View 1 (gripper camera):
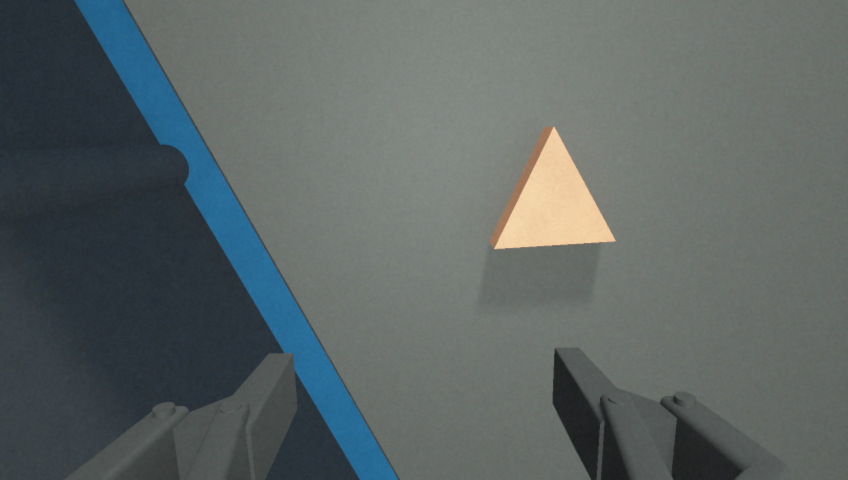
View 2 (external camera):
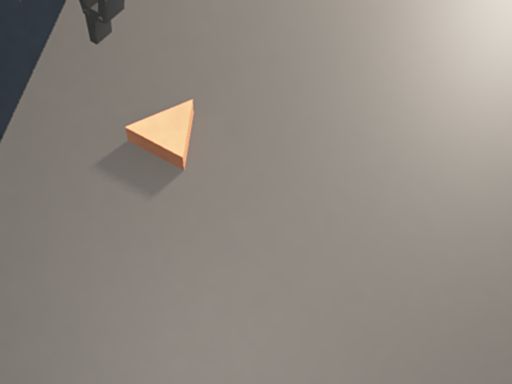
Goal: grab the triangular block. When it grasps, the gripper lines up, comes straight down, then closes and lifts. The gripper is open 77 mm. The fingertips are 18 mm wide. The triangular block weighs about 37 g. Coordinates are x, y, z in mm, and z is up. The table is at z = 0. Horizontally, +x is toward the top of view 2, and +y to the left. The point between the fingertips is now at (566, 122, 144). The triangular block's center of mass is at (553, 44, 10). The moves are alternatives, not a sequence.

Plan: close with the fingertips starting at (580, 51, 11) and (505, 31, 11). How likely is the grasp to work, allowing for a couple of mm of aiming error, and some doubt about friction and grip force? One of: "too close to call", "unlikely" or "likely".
likely

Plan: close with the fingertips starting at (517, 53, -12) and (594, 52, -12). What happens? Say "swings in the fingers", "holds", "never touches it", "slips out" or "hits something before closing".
hits something before closing

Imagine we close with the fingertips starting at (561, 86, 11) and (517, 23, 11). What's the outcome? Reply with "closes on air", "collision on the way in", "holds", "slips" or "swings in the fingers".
holds

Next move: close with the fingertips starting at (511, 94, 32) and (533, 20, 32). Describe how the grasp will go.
The fingers miss it, and close on air.

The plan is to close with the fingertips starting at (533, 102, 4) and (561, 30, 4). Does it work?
No

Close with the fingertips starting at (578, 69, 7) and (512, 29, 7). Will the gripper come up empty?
No.
